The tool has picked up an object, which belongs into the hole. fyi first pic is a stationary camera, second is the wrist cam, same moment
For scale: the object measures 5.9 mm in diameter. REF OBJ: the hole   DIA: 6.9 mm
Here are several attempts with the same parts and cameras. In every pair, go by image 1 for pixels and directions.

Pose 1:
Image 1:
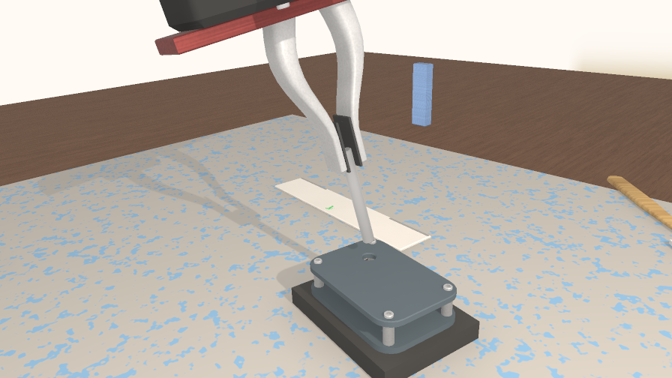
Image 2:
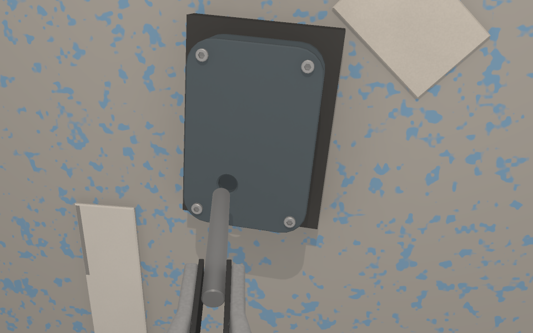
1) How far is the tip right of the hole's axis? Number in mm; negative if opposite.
0.0
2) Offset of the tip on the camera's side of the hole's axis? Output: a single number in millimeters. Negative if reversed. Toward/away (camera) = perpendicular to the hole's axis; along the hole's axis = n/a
0.0
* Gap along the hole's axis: 9.1 mm

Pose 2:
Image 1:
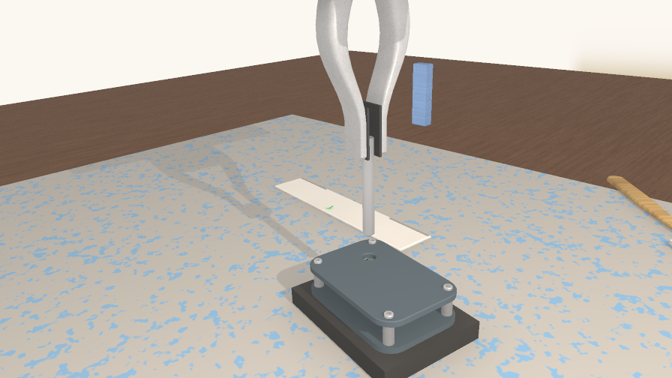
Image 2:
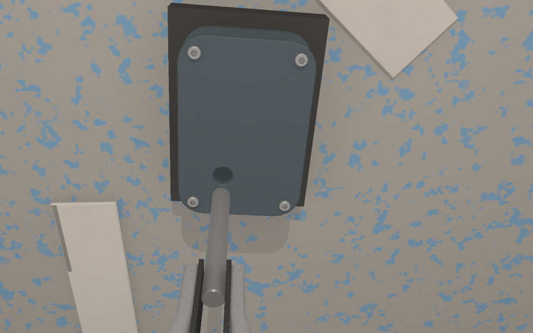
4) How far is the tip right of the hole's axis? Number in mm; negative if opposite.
0.0
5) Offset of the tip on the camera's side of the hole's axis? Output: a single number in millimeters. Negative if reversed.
0.0
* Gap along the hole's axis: 13.1 mm

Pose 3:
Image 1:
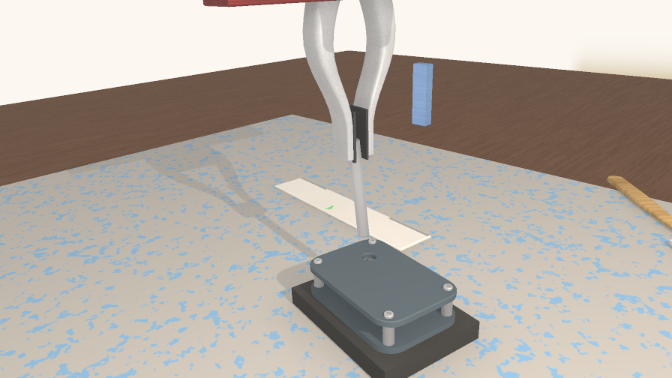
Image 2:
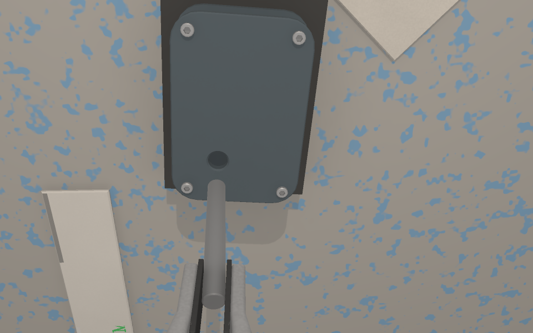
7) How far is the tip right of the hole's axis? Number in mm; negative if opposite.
-2.6
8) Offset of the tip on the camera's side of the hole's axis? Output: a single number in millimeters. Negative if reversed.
-3.1
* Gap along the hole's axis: 10.6 mm
